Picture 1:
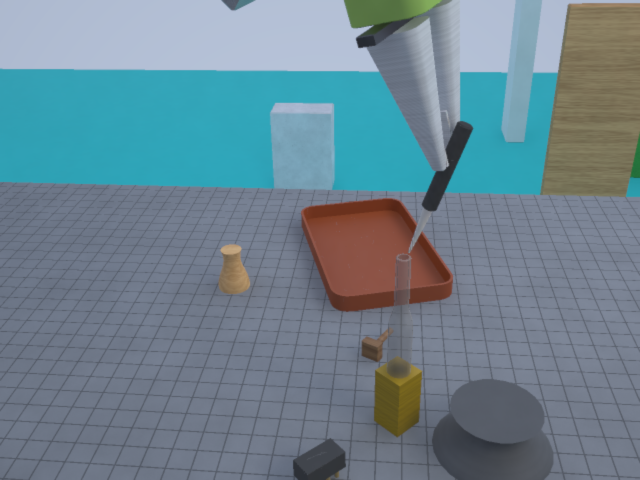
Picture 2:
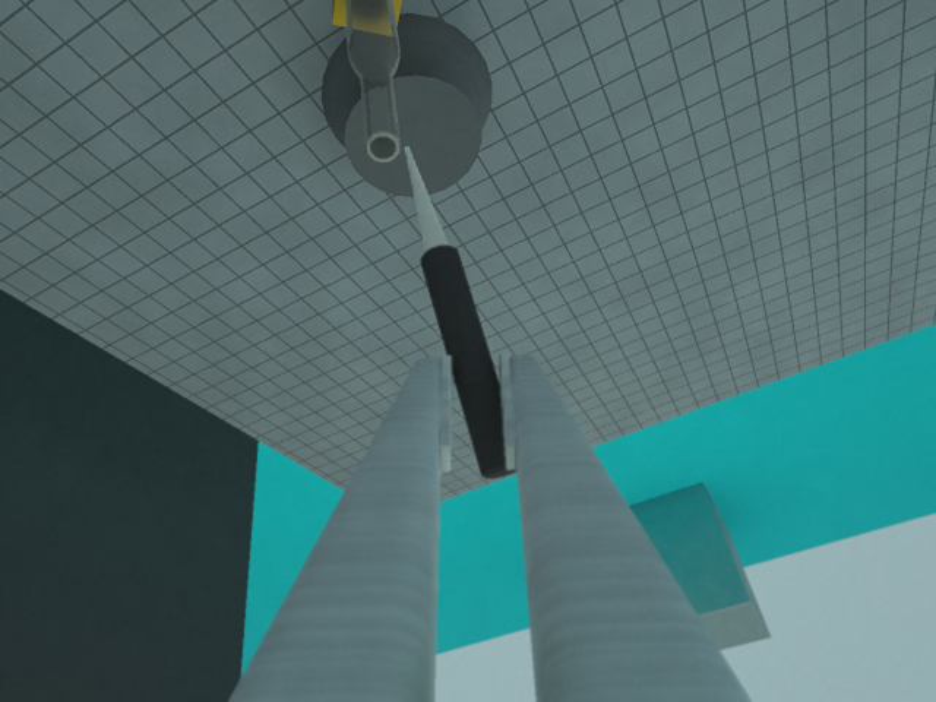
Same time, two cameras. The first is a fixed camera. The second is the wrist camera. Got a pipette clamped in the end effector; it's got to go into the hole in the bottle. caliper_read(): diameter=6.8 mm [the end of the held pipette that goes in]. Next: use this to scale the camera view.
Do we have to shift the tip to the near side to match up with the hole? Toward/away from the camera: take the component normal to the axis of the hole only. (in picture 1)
Yes

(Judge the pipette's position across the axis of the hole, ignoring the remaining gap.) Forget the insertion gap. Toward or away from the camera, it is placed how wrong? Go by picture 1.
Too far away from the camera
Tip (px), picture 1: [408, 252]
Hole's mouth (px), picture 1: [403, 257]
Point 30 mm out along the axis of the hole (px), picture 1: [405, 217]
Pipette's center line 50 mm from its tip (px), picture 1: [436, 190]
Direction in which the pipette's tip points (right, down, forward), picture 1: [-0.30, 0.82, 0.49]
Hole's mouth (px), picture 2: [382, 147]
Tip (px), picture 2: [406, 148]
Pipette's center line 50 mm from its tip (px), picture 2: [451, 298]
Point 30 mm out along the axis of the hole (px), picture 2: [389, 215]
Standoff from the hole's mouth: 0 mm
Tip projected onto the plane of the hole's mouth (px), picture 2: [406, 147]
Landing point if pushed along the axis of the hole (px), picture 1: [408, 253]
